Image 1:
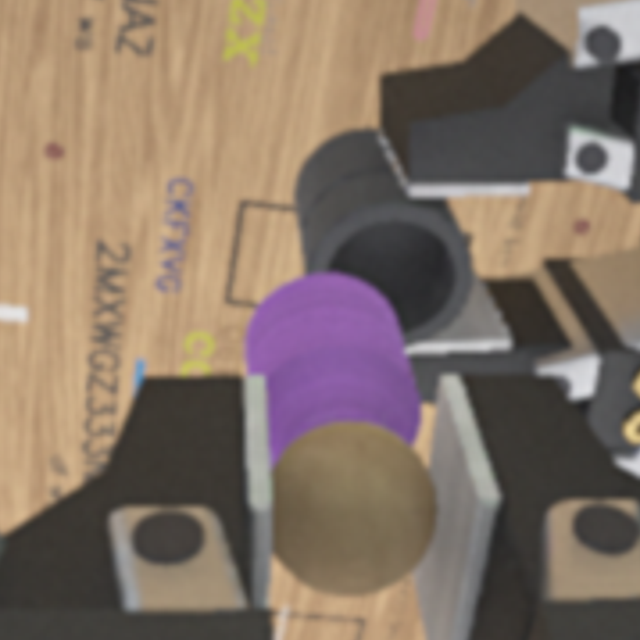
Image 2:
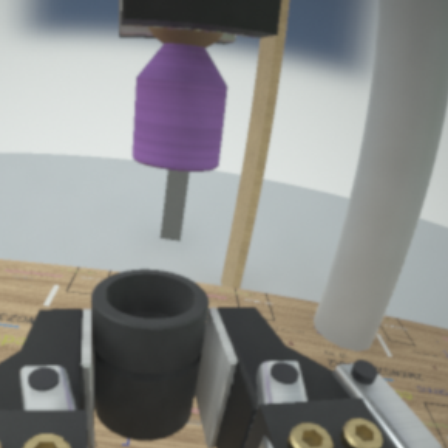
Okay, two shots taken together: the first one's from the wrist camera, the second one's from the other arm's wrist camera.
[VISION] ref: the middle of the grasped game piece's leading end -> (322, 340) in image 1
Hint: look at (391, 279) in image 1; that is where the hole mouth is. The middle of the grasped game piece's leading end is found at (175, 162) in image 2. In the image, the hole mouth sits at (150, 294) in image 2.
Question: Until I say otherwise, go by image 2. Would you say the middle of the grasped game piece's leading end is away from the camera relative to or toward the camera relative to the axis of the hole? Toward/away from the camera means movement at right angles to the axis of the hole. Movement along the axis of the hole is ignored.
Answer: away
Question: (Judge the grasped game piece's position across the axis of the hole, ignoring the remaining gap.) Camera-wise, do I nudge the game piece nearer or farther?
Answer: nearer
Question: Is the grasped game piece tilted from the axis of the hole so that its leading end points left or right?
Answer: left
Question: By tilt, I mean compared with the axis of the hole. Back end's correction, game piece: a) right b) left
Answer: b
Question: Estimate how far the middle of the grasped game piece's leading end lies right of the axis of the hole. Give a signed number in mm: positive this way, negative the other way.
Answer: 3
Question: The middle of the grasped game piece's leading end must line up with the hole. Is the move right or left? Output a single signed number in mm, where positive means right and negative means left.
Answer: -3
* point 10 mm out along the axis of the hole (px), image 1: (402, 318)
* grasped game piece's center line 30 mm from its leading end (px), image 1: (351, 518)
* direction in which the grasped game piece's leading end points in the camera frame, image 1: [-0.04, -0.61, 0.79]
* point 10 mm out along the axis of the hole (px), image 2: (153, 245)
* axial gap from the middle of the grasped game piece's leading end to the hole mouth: 23 mm
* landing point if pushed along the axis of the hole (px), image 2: (168, 268)
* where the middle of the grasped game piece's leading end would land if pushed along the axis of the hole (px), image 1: (307, 247)
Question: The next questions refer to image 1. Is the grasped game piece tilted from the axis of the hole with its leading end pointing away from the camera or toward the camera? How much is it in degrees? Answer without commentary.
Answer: away, 2 deg
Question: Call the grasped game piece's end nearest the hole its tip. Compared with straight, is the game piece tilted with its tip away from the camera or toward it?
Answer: It's tilted with its tip away from the camera.
